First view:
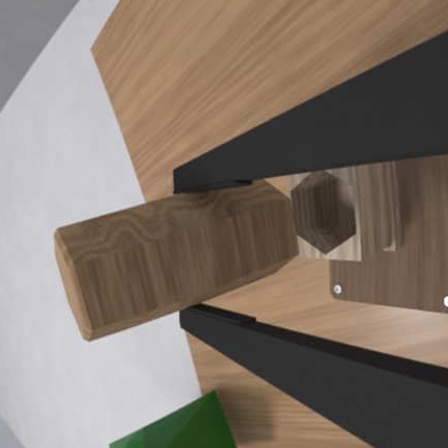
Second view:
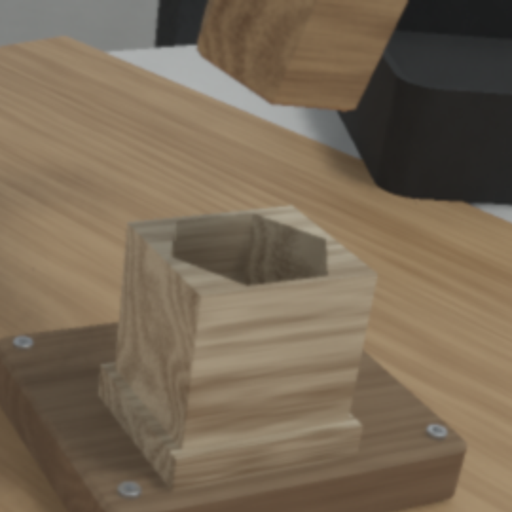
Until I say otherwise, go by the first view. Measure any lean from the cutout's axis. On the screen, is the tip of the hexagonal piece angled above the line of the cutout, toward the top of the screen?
Yes

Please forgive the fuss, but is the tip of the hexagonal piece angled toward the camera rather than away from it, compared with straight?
Yes

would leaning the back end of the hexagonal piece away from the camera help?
no

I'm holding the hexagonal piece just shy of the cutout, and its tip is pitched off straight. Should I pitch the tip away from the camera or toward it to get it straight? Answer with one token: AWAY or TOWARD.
AWAY
